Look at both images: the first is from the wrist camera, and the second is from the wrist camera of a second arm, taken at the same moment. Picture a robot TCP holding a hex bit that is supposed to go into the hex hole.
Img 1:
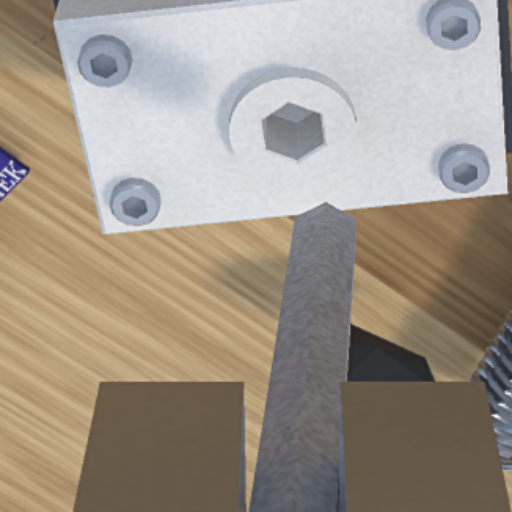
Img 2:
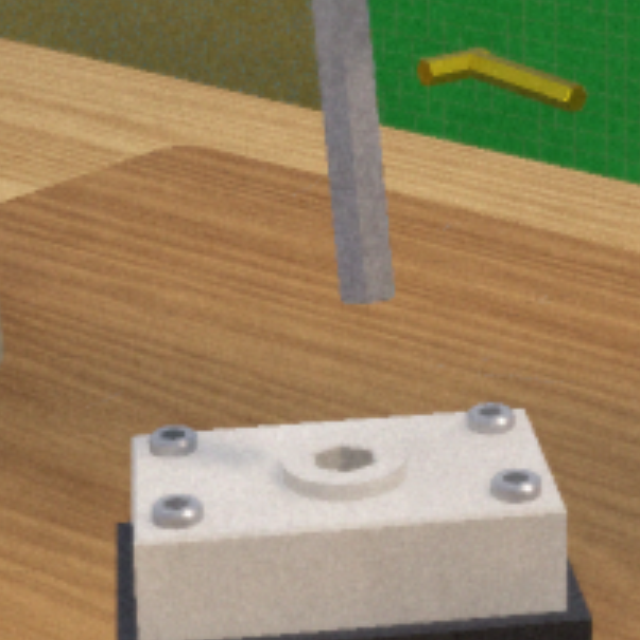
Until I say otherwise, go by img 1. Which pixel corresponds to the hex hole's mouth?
(292, 133)

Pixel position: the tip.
(325, 231)

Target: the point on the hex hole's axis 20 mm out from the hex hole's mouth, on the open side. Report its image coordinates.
(293, 226)

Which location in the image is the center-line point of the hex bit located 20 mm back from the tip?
(315, 320)

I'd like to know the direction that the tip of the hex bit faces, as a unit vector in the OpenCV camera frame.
[0.07, -0.36, 0.93]

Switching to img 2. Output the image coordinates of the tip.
(368, 299)

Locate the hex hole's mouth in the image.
(344, 457)

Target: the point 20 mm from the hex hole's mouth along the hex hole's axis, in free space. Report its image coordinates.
(339, 312)

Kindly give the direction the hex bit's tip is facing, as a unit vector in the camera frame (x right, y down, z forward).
[0.09, 0.99, 0.09]

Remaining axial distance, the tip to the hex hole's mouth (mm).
22 mm

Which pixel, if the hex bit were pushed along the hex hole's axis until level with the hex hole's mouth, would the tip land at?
(372, 455)

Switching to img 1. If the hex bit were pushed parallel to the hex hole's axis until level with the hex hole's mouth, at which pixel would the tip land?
(322, 130)

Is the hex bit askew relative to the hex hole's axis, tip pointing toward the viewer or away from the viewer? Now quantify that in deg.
10° away

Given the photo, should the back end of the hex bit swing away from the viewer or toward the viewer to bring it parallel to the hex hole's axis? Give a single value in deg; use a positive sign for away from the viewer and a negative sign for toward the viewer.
10

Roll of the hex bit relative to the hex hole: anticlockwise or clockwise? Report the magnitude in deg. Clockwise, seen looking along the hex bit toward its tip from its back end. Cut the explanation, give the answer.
7° clockwise

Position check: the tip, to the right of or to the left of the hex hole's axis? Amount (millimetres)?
4 mm right

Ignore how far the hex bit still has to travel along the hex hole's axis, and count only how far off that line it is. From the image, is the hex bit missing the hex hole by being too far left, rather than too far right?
No

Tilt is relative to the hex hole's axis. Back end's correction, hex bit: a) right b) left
a

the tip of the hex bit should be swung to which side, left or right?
left

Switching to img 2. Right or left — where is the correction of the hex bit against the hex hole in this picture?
Left

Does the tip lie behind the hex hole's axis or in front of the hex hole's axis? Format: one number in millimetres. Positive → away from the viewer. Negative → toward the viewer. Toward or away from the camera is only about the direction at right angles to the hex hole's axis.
0
